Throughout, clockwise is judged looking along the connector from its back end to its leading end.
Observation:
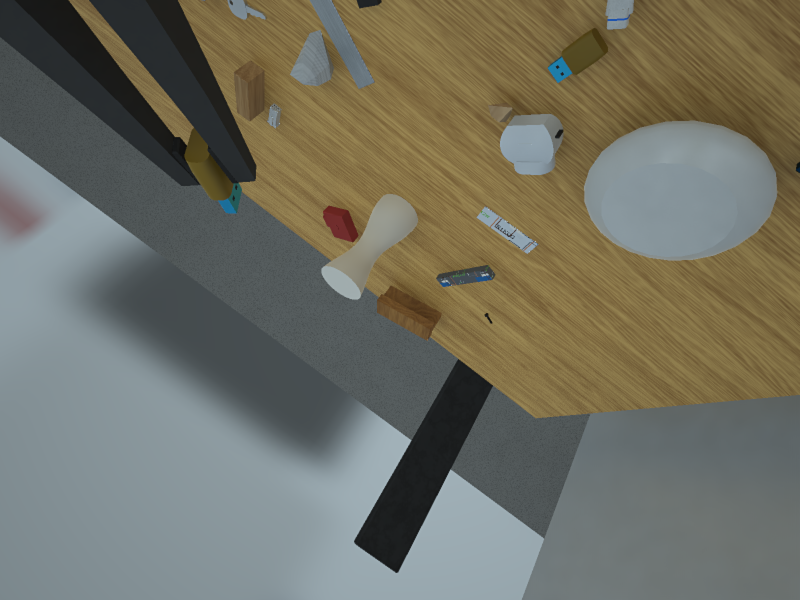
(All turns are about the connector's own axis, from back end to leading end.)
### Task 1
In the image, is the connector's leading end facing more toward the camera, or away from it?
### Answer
Away
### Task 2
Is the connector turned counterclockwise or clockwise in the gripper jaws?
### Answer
Clockwise
